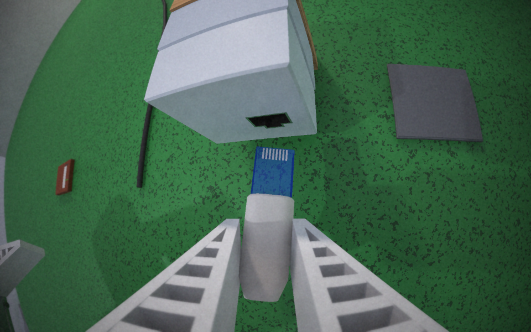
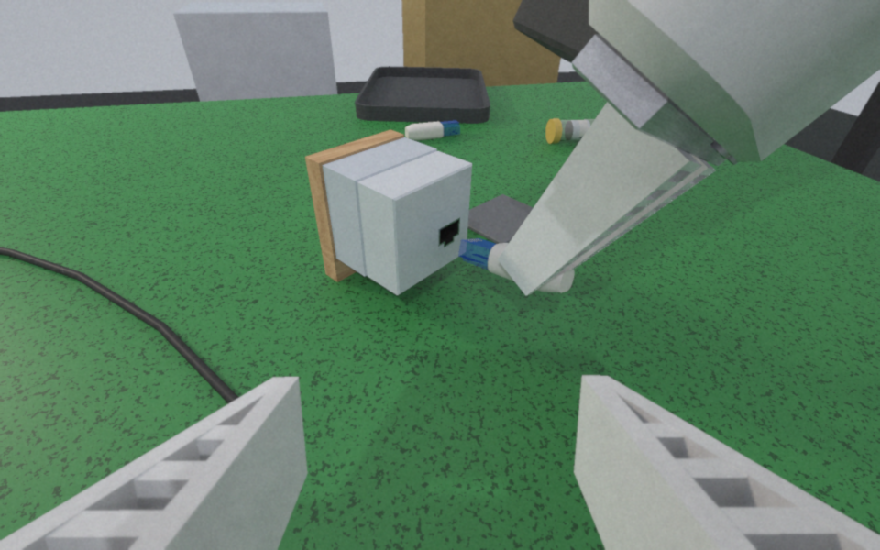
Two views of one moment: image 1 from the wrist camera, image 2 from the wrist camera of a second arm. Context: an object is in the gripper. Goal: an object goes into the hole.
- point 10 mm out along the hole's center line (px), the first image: [268, 150]
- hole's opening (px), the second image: [449, 231]

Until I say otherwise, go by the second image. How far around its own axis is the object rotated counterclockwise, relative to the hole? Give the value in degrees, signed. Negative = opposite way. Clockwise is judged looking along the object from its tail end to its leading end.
-20

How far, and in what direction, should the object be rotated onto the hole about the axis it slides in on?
20 degrees counterclockwise

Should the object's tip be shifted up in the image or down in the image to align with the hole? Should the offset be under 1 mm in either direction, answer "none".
up

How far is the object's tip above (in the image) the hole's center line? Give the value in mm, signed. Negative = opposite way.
-2
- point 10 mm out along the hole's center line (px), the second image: [468, 240]
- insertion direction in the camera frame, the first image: [0.03, -0.97, 0.22]
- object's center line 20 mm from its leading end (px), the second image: [508, 260]
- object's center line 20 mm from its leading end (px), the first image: [269, 215]
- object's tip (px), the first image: [275, 152]
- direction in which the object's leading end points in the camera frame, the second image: [-0.72, -0.31, 0.62]
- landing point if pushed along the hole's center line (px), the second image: [450, 237]

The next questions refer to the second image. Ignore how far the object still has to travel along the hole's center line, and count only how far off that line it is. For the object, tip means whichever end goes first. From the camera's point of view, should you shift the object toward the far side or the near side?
The near side

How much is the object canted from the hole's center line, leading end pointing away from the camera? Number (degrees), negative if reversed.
6

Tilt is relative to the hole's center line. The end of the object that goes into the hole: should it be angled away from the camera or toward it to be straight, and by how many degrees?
Toward the camera, 6°
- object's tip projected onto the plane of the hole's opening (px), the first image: [275, 123]

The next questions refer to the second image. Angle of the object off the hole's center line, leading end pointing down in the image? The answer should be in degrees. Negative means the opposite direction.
6

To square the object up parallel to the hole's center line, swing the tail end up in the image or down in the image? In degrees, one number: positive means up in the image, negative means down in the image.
-6
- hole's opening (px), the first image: [269, 120]
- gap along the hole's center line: 10 mm
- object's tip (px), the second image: [468, 246]

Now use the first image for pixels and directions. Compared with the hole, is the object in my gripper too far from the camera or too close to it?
It's too far from the camera.

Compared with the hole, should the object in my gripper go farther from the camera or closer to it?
It should go closer to the camera.

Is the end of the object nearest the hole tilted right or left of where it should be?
right

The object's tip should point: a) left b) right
a
